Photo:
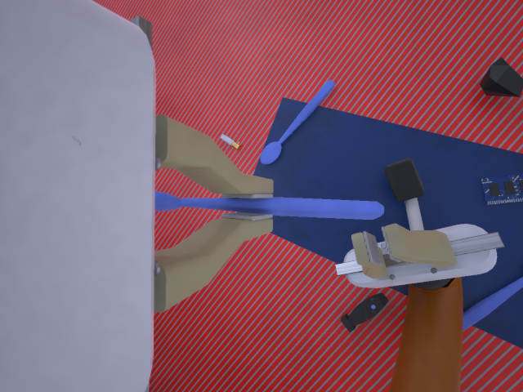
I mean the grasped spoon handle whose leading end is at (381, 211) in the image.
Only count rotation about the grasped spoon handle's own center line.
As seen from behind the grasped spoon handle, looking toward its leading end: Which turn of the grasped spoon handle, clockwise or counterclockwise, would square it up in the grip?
Clockwise
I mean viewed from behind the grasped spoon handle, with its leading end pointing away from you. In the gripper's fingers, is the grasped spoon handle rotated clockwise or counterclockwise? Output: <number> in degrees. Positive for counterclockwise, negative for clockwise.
27
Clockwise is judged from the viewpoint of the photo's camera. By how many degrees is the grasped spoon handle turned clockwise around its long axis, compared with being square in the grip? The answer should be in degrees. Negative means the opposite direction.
-27
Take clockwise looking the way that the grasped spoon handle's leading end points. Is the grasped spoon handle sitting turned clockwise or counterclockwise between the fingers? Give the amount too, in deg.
Counterclockwise, 27°
